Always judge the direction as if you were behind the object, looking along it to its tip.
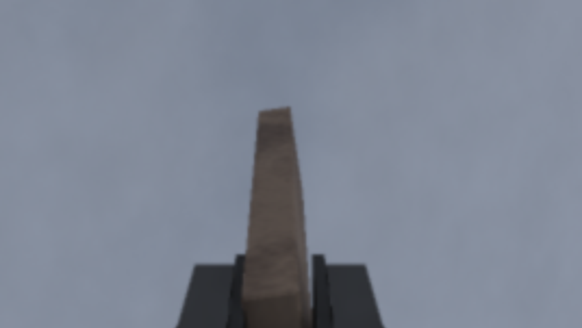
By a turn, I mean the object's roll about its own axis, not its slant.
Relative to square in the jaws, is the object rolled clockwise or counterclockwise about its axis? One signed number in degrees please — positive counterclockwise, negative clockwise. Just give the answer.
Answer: 8
